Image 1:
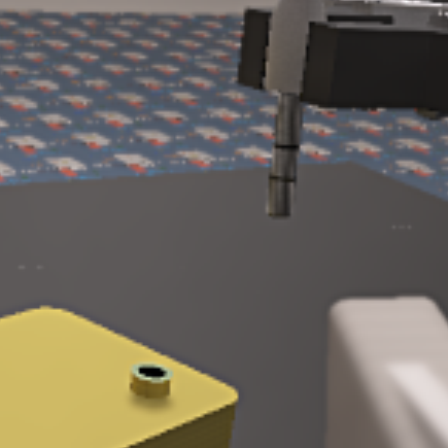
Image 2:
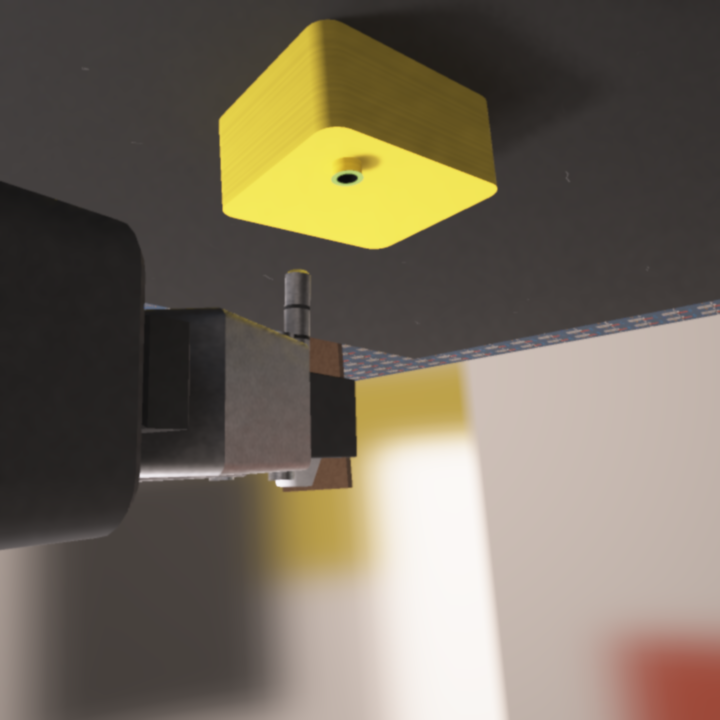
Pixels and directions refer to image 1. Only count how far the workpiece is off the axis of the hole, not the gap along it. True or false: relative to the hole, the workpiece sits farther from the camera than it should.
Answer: True
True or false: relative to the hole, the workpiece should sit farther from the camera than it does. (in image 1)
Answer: False
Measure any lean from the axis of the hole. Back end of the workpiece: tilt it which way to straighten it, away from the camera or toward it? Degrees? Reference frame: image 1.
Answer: Toward the camera, 4.4°
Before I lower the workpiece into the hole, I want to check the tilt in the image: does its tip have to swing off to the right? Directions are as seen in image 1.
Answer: No
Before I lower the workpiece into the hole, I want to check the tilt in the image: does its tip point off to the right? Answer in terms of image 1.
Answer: Yes
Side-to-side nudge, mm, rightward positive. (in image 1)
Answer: -23.9 mm
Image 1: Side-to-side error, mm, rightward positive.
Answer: 23.9 mm
